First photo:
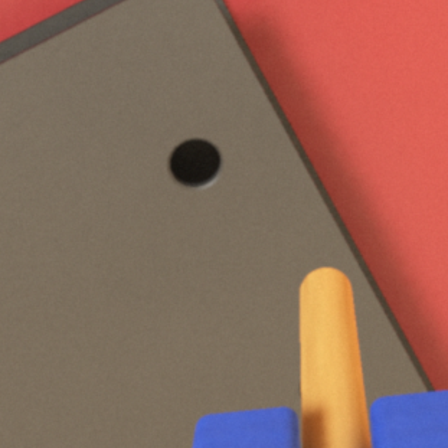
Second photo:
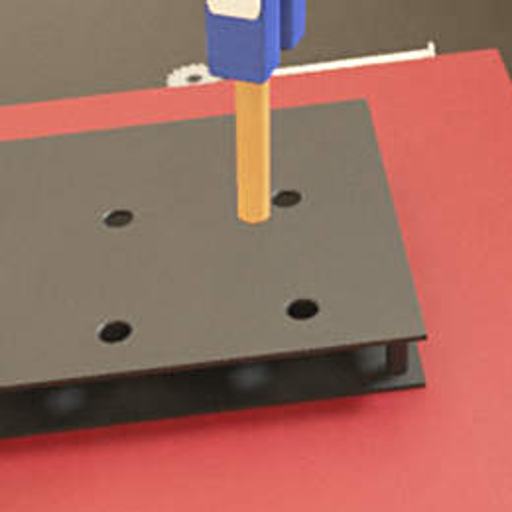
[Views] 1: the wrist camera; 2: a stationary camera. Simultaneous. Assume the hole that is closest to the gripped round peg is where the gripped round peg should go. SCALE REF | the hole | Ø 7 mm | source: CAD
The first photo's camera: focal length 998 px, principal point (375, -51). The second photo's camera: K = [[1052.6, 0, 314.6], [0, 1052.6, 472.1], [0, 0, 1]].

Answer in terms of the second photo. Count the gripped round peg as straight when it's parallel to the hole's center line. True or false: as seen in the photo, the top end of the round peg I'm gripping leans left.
False
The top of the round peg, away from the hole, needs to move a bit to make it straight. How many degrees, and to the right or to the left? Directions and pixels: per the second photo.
6.0° to the left
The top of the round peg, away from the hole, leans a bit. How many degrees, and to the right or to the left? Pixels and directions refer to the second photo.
6.0° to the right
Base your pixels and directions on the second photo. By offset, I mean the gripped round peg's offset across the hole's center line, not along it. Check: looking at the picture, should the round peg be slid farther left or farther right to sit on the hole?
Farther right
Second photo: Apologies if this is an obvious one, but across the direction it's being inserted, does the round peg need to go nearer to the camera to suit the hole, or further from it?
further
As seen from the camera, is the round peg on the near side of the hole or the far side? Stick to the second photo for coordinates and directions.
near
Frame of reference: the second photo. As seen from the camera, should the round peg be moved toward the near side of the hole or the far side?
far
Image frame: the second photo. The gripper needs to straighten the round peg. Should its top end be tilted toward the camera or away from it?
toward
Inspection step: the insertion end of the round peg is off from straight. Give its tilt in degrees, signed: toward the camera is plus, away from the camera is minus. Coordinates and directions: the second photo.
4.5°
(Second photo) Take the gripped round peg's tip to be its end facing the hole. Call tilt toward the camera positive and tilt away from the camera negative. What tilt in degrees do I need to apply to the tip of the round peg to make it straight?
-4.5°
